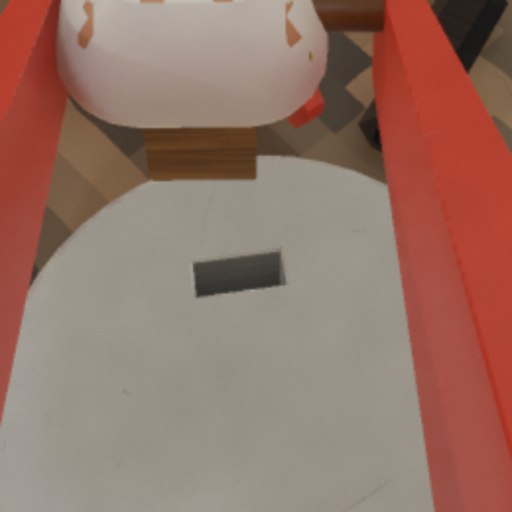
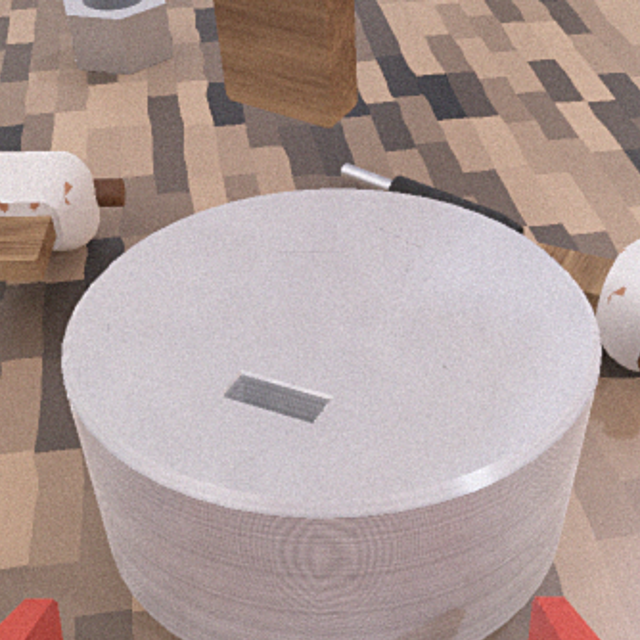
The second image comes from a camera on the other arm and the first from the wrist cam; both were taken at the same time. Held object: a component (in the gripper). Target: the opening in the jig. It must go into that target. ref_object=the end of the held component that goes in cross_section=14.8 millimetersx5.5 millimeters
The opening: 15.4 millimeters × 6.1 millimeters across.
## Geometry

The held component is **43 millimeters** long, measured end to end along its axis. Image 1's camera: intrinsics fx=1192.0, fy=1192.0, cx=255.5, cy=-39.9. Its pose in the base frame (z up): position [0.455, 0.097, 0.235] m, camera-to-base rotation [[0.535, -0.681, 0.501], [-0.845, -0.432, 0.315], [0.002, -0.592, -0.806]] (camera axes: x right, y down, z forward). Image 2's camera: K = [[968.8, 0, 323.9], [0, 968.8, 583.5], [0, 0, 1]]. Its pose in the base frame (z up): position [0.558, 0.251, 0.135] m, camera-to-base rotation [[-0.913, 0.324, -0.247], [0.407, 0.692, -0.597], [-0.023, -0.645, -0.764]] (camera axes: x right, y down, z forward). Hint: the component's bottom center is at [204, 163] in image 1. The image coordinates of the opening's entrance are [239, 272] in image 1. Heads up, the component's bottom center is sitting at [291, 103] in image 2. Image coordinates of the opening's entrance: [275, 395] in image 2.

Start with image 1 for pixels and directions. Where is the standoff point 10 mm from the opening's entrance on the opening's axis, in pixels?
[238, 249]
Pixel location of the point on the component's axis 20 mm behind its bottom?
[197, 80]
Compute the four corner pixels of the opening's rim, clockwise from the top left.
[192, 262], [281, 249], [286, 283], [196, 296]
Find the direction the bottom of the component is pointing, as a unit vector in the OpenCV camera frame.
[0.01, 0.66, 0.75]
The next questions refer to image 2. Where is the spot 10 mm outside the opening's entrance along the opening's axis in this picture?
[271, 340]
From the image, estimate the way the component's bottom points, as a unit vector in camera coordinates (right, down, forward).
[0.06, 0.59, 0.81]
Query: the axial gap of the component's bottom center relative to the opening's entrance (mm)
43.8
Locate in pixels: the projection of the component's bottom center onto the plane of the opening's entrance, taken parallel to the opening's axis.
[305, 400]
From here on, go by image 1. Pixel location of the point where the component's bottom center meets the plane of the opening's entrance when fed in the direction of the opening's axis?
[212, 281]
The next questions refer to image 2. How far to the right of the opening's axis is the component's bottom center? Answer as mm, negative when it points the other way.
4.5
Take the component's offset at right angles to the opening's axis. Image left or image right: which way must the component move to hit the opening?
Image left
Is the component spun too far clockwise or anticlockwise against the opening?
clockwise
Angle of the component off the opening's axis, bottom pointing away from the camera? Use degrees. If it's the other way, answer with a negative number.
4
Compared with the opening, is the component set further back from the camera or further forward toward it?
Further forward
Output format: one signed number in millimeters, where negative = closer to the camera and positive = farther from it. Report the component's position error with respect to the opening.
-1.4
